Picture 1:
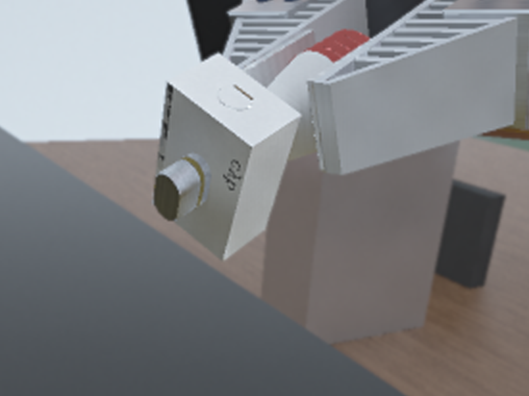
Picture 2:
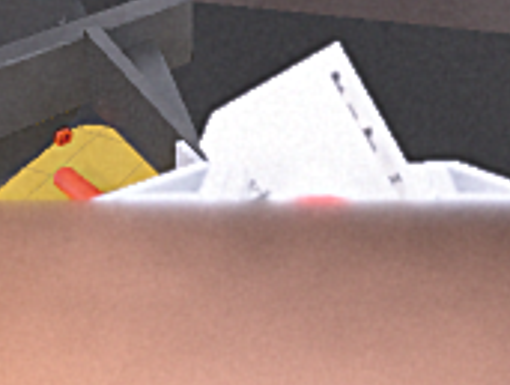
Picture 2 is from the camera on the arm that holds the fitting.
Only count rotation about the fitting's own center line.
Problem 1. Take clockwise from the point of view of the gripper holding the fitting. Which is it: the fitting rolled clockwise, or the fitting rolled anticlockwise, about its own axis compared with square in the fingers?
Anticlockwise
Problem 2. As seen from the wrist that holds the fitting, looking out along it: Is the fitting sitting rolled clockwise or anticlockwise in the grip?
Anticlockwise
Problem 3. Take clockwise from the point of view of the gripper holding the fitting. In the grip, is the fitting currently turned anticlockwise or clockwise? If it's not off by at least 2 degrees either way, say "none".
Anticlockwise
